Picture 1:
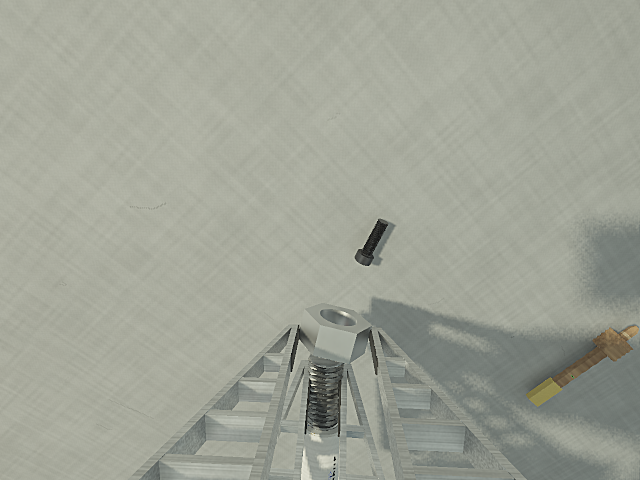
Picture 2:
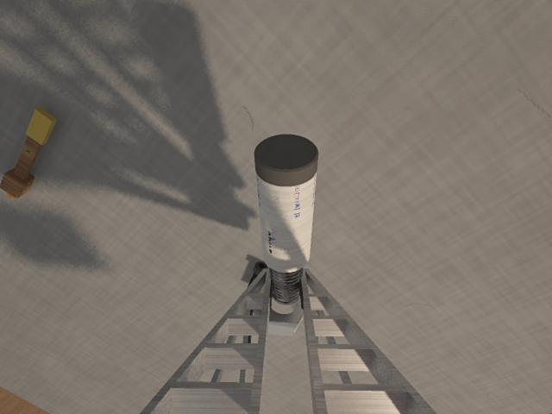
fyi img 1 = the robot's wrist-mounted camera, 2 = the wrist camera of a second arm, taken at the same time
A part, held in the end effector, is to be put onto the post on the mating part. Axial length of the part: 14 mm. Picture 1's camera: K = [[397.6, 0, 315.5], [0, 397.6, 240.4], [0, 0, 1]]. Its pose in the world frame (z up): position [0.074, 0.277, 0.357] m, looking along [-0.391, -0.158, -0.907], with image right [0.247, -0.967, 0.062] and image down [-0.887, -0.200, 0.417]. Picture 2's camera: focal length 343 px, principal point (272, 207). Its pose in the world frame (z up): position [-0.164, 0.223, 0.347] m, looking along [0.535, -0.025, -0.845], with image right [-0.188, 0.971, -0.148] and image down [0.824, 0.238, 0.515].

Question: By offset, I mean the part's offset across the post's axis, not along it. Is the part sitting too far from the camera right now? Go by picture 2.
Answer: No

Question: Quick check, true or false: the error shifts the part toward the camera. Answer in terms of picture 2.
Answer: True

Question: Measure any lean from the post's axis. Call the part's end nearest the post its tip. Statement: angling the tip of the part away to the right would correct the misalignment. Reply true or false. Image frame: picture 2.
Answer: false

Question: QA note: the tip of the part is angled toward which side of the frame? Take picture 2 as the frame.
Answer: Right
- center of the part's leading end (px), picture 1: (330, 346)
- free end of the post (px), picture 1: (326, 356)
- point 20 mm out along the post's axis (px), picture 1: (329, 313)
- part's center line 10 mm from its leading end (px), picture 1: (336, 324)
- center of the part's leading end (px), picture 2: (282, 299)
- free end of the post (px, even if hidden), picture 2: (285, 291)
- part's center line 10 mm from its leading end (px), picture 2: (279, 308)
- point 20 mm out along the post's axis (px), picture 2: (285, 311)
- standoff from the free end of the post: 6 mm
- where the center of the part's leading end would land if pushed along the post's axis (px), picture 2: (282, 293)
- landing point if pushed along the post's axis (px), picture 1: (330, 358)
